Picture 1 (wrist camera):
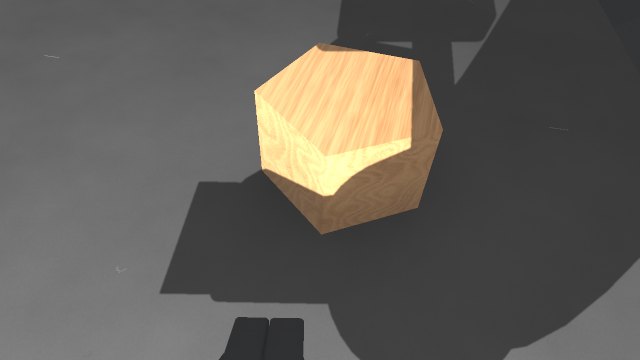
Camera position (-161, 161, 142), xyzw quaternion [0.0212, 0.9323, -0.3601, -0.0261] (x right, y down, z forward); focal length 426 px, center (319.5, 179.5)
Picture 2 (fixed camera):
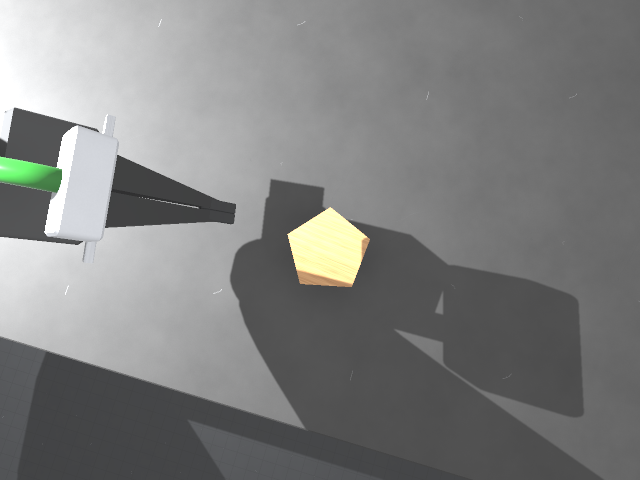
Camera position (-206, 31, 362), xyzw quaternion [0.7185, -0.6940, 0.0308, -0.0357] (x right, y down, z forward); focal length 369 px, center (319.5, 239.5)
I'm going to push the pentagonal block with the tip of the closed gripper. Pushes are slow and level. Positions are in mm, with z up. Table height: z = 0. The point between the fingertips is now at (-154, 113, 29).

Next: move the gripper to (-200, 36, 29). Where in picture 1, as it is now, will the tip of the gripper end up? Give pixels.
(389, 137)

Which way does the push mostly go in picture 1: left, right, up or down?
up

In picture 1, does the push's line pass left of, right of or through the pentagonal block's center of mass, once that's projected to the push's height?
Right of it

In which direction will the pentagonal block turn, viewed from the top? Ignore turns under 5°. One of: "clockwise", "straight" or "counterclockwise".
counterclockwise
